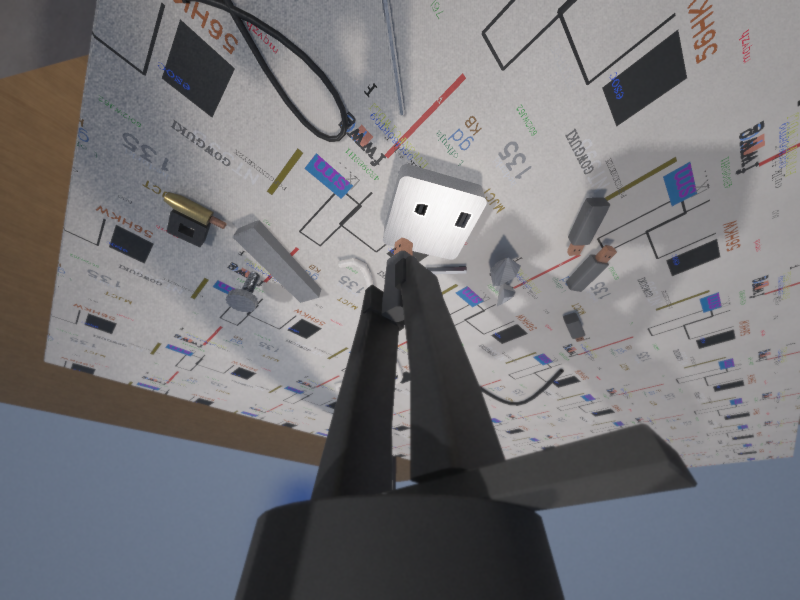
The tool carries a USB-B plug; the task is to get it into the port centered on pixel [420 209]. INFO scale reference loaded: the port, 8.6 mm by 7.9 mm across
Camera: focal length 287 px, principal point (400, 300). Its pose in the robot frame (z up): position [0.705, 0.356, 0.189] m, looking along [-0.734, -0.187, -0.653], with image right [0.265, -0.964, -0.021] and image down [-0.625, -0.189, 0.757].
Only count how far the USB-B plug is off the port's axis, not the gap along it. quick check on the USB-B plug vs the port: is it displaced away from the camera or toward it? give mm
toward the camera, 6.8 mm
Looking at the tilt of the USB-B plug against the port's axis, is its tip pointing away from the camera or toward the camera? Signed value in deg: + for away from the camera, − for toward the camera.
-9
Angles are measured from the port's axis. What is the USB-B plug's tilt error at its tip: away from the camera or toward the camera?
The tip is off by 9° toward the camera.
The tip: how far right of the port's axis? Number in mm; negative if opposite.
-11.0
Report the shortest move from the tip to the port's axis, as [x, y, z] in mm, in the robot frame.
[-3.1, -12.6, 0.0]
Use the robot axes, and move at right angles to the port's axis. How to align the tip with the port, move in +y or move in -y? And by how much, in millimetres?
-y, 12.6 mm
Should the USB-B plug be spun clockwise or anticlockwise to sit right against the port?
anticlockwise
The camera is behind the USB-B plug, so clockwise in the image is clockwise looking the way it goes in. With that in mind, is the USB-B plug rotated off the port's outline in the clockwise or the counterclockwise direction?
It's rotated off in the clockwise direction.
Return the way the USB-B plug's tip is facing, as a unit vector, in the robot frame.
[0.17, 0.00, -0.99]
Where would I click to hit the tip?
(403, 242)
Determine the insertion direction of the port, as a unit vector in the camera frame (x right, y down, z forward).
[0.02, -0.76, 0.65]
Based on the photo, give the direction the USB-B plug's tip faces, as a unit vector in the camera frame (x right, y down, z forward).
[0.06, -0.85, 0.52]
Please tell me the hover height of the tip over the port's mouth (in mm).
44.2 mm
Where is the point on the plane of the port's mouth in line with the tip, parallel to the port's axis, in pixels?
(404, 200)
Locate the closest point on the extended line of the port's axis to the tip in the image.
(423, 252)
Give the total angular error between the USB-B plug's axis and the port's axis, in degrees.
10°
